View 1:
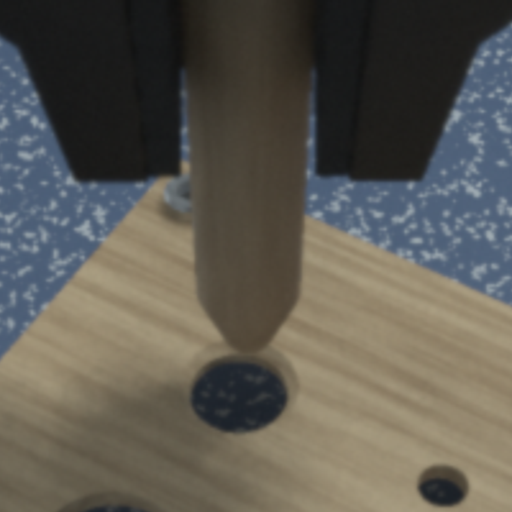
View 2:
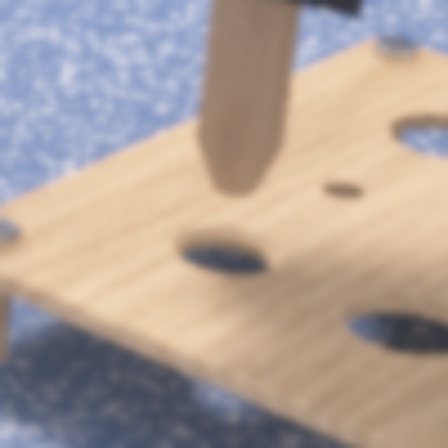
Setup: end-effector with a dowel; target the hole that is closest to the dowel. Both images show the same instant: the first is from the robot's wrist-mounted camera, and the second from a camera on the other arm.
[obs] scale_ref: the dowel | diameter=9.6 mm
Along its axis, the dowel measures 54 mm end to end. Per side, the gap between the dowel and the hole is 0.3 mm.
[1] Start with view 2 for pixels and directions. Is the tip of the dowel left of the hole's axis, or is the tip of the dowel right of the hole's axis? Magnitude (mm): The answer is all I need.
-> 0.1 mm left
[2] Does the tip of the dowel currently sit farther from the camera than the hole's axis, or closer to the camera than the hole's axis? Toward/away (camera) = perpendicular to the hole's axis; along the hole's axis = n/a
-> Farther
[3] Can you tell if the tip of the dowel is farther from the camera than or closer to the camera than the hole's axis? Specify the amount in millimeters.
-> 1.0 mm farther
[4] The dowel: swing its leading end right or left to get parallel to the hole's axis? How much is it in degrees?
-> 0°
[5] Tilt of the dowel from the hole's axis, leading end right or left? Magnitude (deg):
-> 0°
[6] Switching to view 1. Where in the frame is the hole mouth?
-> x=238, y=386
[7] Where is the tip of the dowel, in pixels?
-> x=248, y=334
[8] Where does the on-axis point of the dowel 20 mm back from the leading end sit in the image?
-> x=248, y=149
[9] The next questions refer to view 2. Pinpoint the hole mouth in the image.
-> x=227, y=249
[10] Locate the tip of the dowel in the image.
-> x=233, y=188
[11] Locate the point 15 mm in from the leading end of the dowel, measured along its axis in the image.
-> x=249, y=61
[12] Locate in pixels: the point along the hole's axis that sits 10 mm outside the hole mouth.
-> x=237, y=166
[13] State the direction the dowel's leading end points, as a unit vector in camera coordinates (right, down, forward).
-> [-0.07, 0.91, 0.40]
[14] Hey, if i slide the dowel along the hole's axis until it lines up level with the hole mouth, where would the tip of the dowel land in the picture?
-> x=226, y=245
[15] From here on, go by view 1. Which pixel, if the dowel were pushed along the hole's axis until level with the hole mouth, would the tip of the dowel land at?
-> x=248, y=384
